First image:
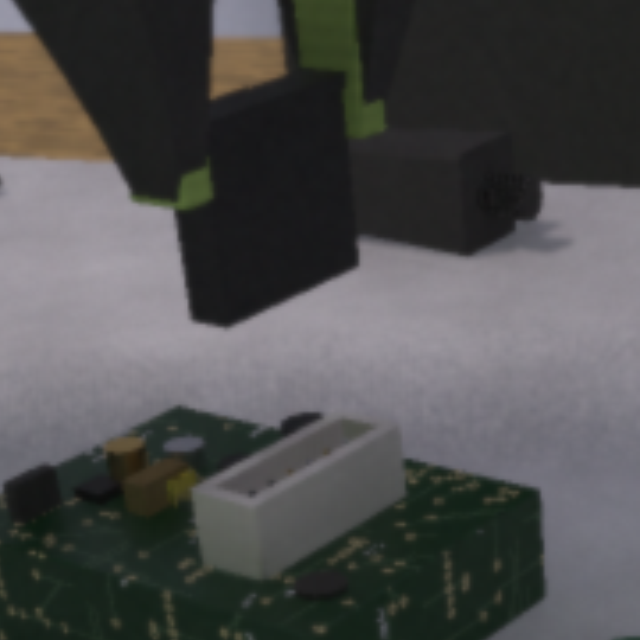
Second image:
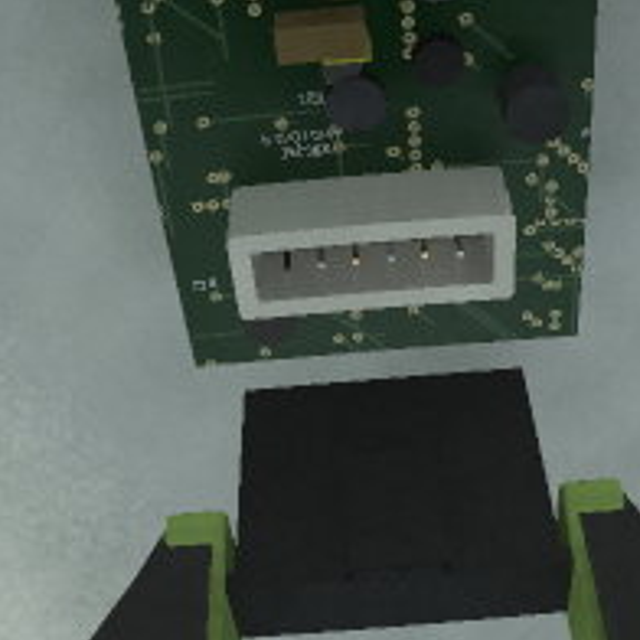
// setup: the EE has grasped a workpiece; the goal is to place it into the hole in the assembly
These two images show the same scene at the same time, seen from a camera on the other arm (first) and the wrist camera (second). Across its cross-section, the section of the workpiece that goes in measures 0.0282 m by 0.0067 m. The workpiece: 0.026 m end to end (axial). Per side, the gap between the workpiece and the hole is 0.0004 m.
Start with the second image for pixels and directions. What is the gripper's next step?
It's lined up and straight, so push it straight in.
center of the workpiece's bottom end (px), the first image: [277, 294]
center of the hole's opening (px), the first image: [298, 455]
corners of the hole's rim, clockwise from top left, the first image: [213, 487], [341, 417], [379, 425], [251, 497]
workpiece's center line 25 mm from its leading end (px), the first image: [253, 101]
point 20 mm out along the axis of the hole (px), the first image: [281, 319]
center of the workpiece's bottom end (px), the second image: [385, 400]
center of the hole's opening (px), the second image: [373, 267]
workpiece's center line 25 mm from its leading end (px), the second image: [401, 596]
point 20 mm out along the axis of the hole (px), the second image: [383, 378]
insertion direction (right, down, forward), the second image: [-0.06, -0.73, 0.68]
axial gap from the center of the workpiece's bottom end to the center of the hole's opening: 23.4 mm
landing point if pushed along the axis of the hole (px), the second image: [373, 267]
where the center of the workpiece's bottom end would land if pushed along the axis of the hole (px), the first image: [298, 455]
